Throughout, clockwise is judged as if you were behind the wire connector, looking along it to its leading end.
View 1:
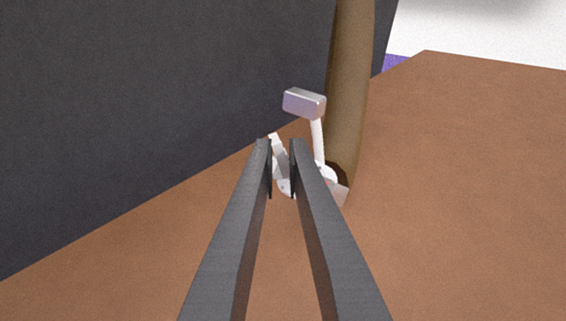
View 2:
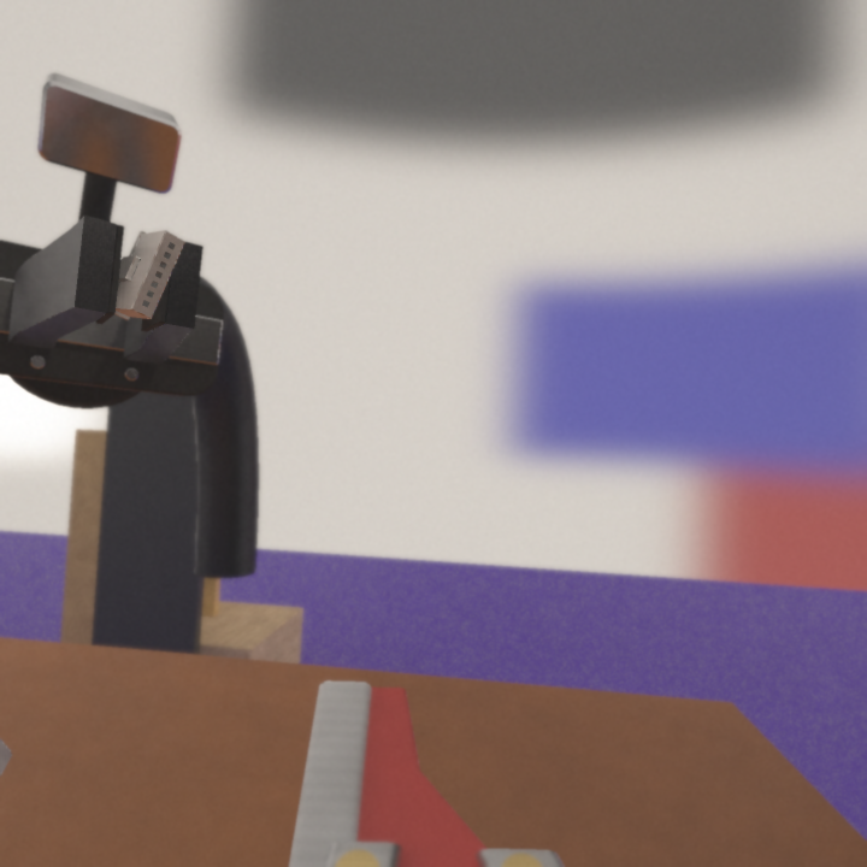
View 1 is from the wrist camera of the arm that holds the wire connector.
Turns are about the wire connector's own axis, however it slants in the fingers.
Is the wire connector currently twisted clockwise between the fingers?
No
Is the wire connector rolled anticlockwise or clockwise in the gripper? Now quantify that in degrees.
Anticlockwise, 15.6°
